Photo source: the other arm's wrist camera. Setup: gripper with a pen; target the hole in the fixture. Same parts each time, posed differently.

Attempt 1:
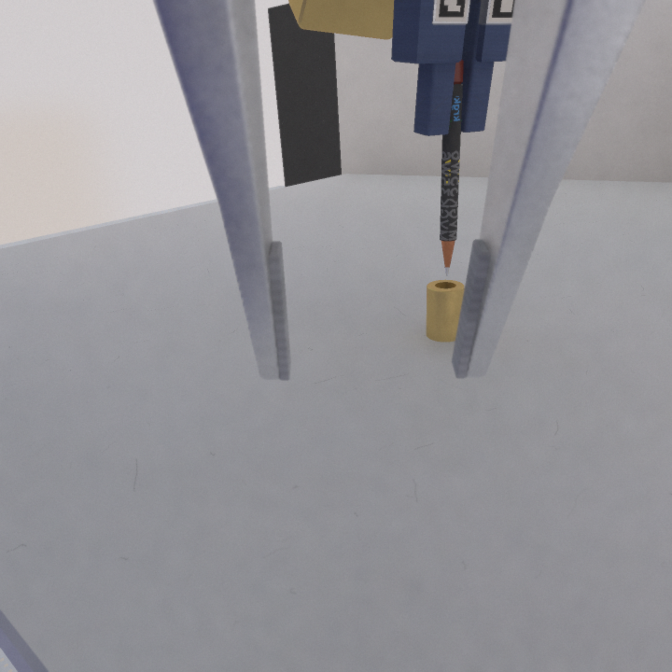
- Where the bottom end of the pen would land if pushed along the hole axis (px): [446, 285]
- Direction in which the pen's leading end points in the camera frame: [0.06, 0.91, 0.41]
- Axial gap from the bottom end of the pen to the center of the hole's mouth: 5.1 mm

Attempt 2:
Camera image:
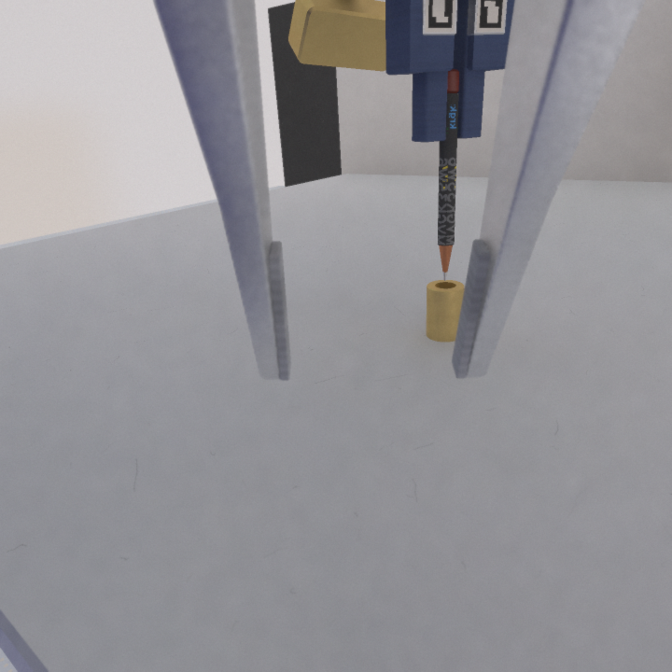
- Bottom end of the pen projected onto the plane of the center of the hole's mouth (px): [444, 283]
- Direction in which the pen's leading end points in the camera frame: [0.05, 0.94, 0.35]
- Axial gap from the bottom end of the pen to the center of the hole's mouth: 1.6 mm

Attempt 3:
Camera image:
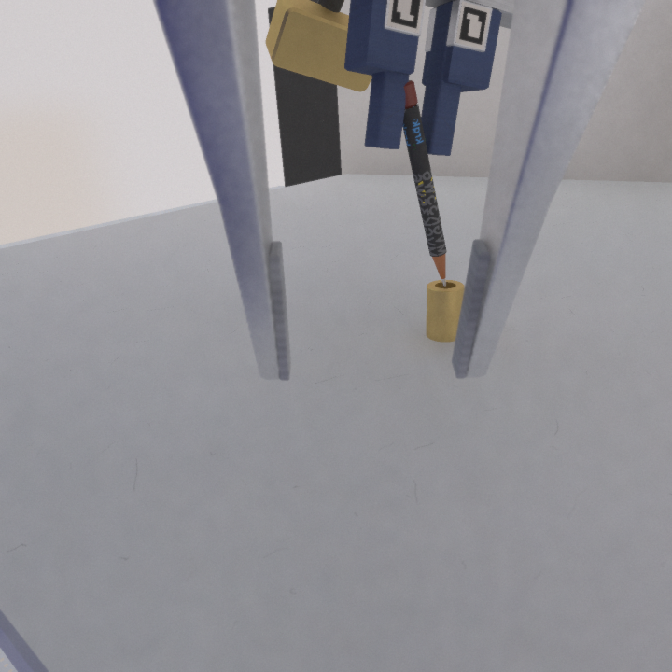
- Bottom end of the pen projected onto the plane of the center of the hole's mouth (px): [444, 286]
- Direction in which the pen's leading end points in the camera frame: [0.28, 0.81, 0.51]
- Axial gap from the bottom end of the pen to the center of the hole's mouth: 0.3 mm

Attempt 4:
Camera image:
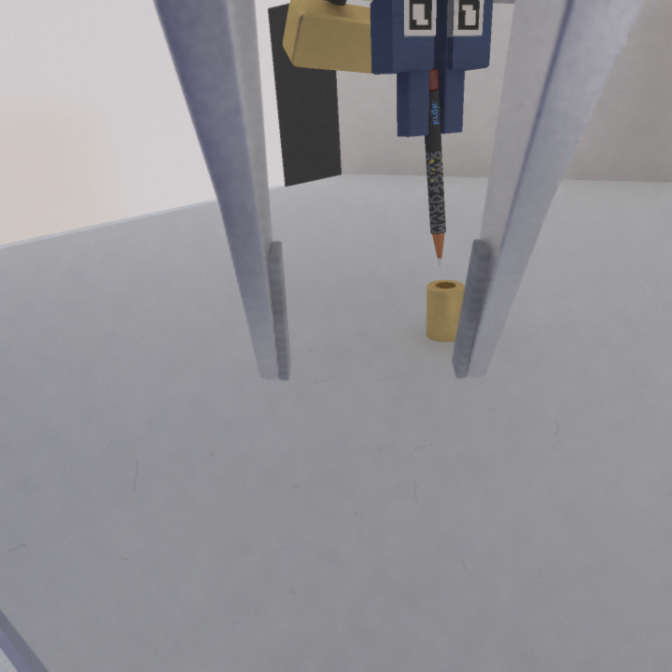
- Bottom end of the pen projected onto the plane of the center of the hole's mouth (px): [439, 272]
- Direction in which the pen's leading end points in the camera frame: [0.13, 0.92, 0.38]
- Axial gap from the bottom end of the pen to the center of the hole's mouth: 3.5 mm

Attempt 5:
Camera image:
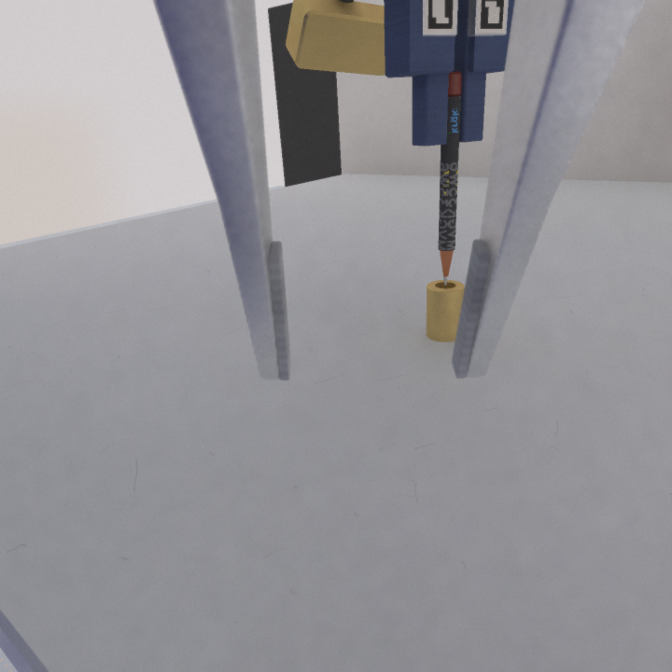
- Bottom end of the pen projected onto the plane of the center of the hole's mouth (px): [445, 285]
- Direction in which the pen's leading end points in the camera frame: [0.06, 0.91, 0.41]
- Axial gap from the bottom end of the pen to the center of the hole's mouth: 0.2 mm

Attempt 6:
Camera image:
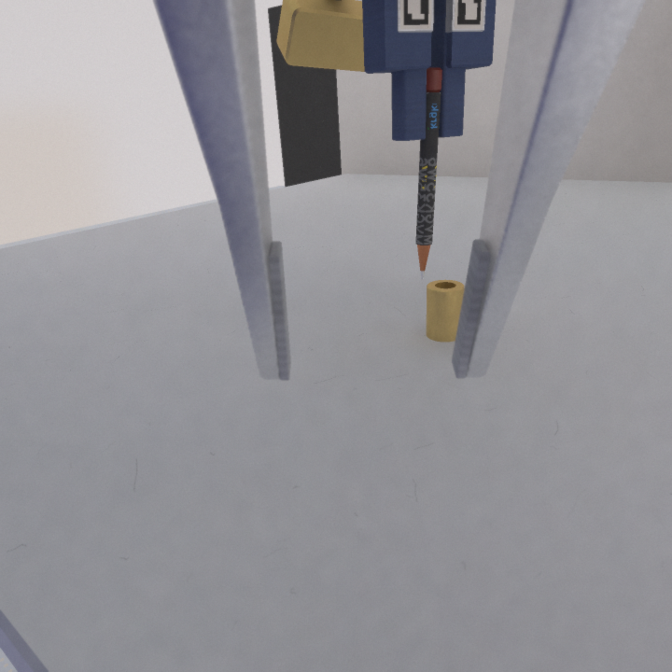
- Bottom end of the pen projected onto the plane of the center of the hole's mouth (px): [422, 283]
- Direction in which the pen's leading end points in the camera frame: [0.02, 0.91, 0.42]
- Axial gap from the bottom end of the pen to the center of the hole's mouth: 2.6 mm

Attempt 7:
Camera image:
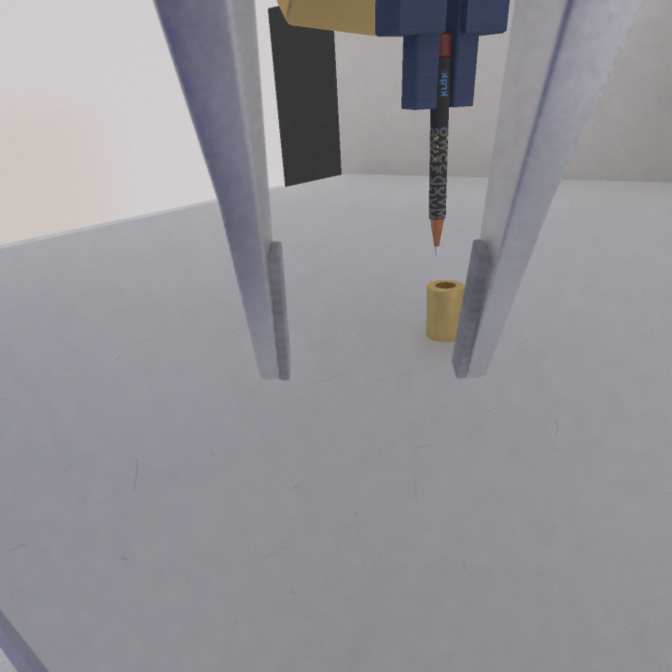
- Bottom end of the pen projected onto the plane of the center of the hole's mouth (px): [435, 284]
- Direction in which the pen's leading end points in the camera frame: [0.06, 0.91, 0.41]
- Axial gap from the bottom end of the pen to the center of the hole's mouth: 15.8 mm

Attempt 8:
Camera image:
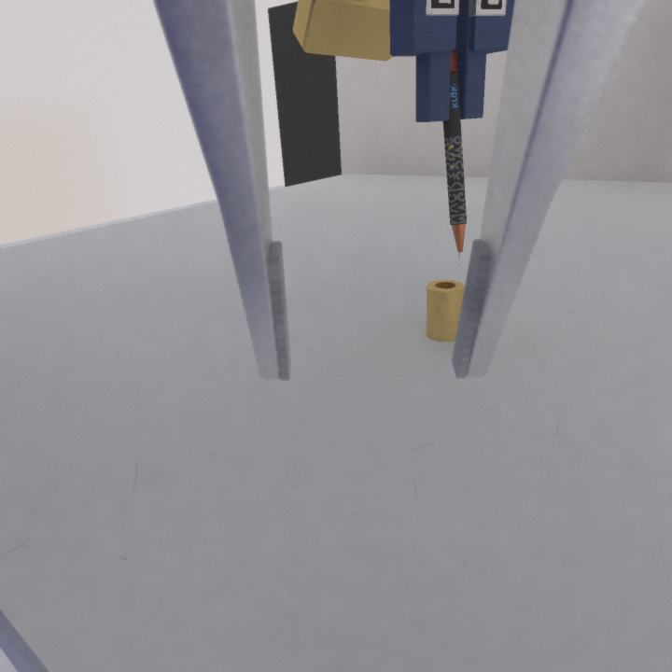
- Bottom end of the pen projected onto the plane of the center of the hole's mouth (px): [460, 281]
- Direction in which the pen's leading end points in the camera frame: [0.13, 0.96, 0.25]
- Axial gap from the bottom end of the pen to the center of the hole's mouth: 11.1 mm
